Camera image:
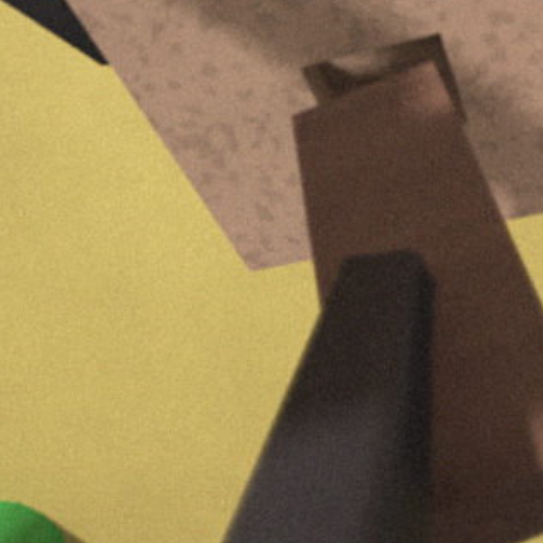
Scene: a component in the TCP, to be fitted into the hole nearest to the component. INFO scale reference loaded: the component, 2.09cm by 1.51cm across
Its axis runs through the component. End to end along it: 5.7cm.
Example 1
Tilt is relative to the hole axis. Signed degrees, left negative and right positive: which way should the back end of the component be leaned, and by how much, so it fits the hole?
-17.2°

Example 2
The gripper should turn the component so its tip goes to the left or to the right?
So the tip goes to the right.

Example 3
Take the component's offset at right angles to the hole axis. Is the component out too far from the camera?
Yes

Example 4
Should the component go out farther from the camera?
No

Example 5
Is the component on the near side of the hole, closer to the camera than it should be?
No
